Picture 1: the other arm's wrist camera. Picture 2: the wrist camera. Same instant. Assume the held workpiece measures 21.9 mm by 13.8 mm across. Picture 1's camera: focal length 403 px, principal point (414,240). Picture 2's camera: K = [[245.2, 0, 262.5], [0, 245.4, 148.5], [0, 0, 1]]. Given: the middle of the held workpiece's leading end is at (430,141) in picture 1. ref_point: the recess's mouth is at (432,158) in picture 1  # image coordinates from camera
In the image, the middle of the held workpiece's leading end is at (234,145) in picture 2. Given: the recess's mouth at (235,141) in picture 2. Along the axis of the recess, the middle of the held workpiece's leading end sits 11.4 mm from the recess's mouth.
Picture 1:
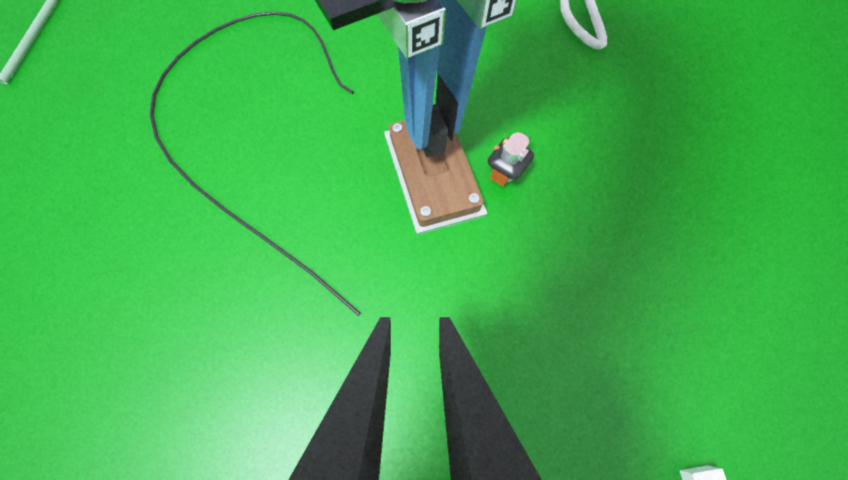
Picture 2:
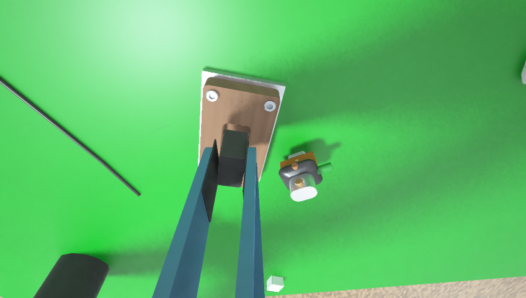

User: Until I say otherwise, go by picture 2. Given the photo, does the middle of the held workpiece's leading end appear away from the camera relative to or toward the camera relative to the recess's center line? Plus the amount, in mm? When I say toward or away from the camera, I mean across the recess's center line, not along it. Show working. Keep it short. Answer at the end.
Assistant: Picture 2: leading end at (234,145), recess at (235,141)
Picture 1: leading end at (430,141), recess at (432,158)
Let g be the gap along the axis, d the offset away from picture 2's camera, and s the offset to the right in picture 2
s ≈ 0.0 mm
In picture 2 it looks 2.6 mm out along the axis: 0.61 g + 0.79 d = 2.6
In picture 1 it looks 10.5 mm out along the axis: 0.54 g - 0.78 d + 0.32 s = 10.5
Solving: g = 11.4 mm, d = -5.5 mm
Answer: Toward, 5.5 mm

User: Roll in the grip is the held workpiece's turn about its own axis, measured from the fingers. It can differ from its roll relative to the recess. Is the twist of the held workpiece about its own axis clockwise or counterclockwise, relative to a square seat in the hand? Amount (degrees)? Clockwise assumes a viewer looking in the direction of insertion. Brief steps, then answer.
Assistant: Across its leading end, its midline runs from (222,143) to (245,147)
Square in the fingers, that would run from (222,145) to (246,145)
So it's rolled about 11° clockwise
Answer: Clockwise, 11 deg

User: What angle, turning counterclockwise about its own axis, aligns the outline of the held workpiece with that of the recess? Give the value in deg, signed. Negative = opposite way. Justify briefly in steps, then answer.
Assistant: Across its leading end, its midline runs from (222,143) to (245,147)
Matched to the recess, that would run from (222,143) to (245,147)
So it's rolled about 0°
Answer: 0
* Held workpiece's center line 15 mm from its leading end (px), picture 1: (431,127)
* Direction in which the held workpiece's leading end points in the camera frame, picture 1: [0.00, 0.36, 0.93]
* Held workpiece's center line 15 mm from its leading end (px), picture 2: (232,162)
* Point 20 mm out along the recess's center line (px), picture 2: (232,162)
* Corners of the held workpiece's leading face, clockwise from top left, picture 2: (224,128), (248,132), (243,160), (221,157)
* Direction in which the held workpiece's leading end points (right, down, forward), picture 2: [0.00, -0.64, 0.77]
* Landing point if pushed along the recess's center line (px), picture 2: (236,134)
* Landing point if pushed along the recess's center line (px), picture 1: (430,151)
